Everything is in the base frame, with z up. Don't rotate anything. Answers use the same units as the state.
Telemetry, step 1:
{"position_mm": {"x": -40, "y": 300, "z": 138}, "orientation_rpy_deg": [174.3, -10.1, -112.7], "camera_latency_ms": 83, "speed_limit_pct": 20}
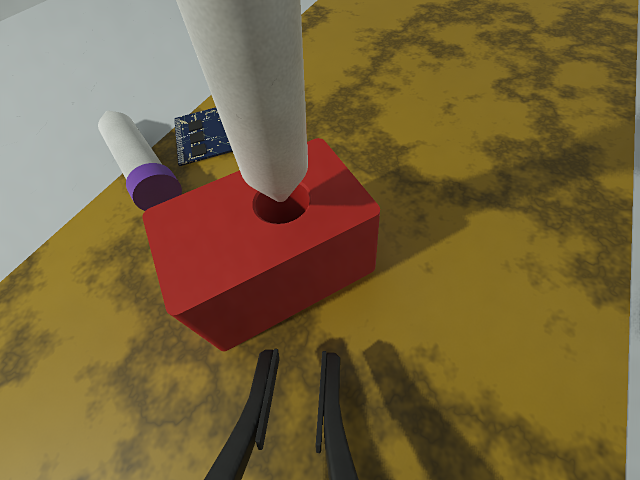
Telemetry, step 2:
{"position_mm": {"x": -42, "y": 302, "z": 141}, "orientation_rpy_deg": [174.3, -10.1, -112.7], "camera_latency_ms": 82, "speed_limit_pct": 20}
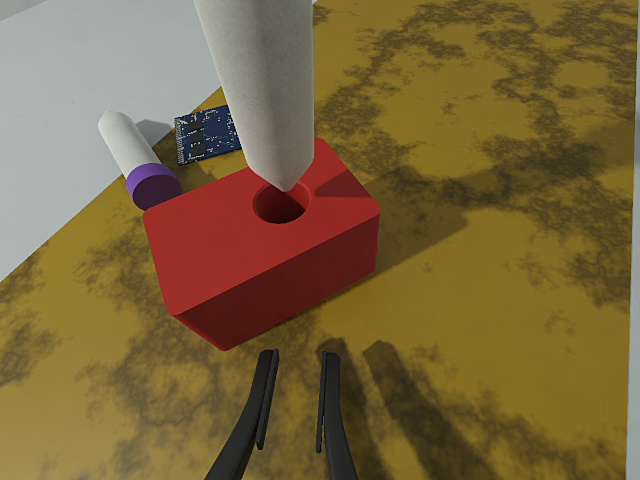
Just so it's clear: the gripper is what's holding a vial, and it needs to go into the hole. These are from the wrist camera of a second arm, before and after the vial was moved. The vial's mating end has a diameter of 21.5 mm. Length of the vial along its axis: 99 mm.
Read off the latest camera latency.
82 ms
